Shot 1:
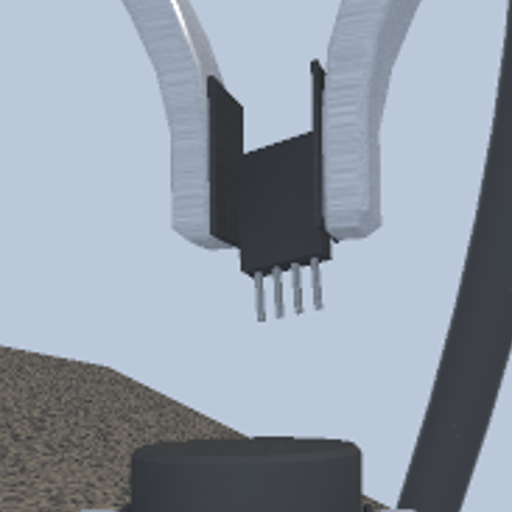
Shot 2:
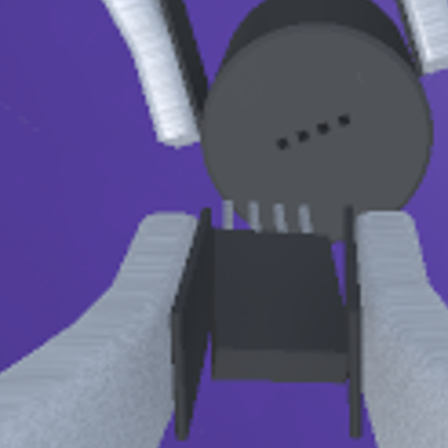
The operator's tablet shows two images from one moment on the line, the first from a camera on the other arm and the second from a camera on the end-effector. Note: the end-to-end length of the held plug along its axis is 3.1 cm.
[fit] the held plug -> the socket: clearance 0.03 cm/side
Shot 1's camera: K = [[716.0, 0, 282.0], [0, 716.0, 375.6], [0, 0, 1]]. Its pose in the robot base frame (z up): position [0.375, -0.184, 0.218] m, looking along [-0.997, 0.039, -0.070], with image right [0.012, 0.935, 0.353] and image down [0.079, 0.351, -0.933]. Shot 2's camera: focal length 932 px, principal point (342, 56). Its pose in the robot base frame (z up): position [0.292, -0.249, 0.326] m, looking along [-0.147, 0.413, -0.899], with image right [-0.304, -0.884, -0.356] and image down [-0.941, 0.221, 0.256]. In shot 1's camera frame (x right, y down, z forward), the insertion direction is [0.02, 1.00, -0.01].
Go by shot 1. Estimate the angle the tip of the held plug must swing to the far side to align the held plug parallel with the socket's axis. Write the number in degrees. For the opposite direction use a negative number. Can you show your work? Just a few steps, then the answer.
If it were straight, the held plug would be seen about 95° from end-on
It's seen about 109° from end-on
Its back end leans 109 - 95 = 14° to the far side, so its tip points to the near side
Final answer: 14
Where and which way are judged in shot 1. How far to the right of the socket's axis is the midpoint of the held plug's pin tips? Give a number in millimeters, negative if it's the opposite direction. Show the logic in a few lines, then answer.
Tip at (289, 314), socket at (247, 445)
Gap along the axis ≈ 21.3 mm
Pushed straight in, it lands at (291, 444)
Its miss has a component of 44.3 px right
Scale that way ≈ 6.12 px/mm
Offset = 44.3 / 6.12 = 7.2 mm
Final answer: 7.2
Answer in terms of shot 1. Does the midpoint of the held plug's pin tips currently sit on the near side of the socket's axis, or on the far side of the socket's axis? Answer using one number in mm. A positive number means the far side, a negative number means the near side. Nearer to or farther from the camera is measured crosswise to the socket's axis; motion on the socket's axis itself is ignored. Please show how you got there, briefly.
Shot 1: tip at (289, 314), socket at (247, 445)
Shot 2: tip at (265, 206), socket at (313, 132)
Let g be the gap along the axis, d the offset away from shot 1's camera, and s the offset to the right in shot 1
s ≈ 7.3 mm
In shot 1 it looks 21.3 mm out along the axis: 1.0 g + 0.09 d = 21.3
In shot 2 it looks 10.3 mm out along the axis: 0.32 g + 0.89 d + 0.32 s = 10.3
Solving: g = 21.2 mm, d = 1.3 mm
Final answer: 1.3
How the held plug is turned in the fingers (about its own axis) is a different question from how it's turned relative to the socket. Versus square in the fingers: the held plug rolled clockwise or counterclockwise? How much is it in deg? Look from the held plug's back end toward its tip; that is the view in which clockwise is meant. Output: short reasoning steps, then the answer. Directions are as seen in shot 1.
Across its tip, its midline runs from (258, 321) to (321, 307)
Square in the fingers, that would run from (256, 320) to (323, 309)
So it's rolled about 10° clockwise
Final answer: Clockwise, 10 degrees
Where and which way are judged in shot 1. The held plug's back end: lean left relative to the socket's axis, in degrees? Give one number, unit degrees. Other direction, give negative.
2
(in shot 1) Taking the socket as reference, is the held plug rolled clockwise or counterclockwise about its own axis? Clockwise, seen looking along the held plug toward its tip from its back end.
Clockwise
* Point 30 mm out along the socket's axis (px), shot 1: (244, 261)
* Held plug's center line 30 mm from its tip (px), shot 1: (278, 152)
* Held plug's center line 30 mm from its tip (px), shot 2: (282, 363)
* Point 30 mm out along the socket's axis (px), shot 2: (311, 207)
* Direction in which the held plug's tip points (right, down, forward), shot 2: [-0.13, -0.43, 0.89]
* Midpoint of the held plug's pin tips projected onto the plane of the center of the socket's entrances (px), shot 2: (273, 153)
